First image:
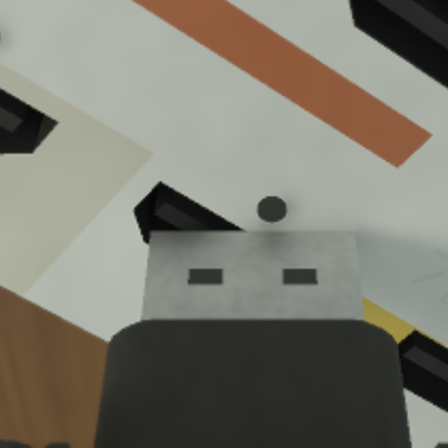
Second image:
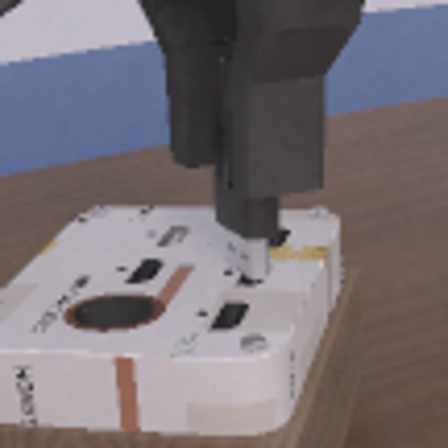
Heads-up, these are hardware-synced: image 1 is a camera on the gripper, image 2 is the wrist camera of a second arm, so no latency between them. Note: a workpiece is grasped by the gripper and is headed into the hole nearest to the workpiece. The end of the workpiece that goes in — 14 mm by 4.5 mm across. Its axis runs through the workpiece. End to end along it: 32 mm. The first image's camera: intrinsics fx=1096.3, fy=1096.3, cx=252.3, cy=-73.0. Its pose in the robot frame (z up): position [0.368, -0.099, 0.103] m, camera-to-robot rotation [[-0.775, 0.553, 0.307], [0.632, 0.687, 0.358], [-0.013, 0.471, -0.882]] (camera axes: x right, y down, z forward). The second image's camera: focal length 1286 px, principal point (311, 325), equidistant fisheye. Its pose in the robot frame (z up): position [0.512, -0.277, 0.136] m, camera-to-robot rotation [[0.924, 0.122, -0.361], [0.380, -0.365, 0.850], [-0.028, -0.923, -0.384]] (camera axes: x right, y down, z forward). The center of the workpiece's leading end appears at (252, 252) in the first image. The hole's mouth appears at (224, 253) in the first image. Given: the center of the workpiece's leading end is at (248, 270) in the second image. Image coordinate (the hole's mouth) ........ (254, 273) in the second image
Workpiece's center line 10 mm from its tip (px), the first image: (252, 373)
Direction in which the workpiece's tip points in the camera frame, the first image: [0.00, -0.49, 0.87]
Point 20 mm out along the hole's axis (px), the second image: (250, 179)
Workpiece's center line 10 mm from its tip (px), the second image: (247, 223)
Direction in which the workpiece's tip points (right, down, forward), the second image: [0.02, 0.93, 0.37]
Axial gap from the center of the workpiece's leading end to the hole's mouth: 0 mm
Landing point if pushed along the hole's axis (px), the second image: (248, 271)
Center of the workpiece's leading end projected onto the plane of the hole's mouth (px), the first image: (252, 250)
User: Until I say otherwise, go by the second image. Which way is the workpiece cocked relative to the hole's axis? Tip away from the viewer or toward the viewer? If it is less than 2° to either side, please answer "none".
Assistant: none
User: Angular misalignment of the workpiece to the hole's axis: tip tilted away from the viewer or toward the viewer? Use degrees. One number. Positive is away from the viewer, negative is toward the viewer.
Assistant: -1.1
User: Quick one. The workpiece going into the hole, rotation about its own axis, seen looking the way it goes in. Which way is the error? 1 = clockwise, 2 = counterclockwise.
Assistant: 2
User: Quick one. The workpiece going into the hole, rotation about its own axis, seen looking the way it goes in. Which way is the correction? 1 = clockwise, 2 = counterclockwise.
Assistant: 1
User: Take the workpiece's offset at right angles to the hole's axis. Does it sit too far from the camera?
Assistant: Yes.
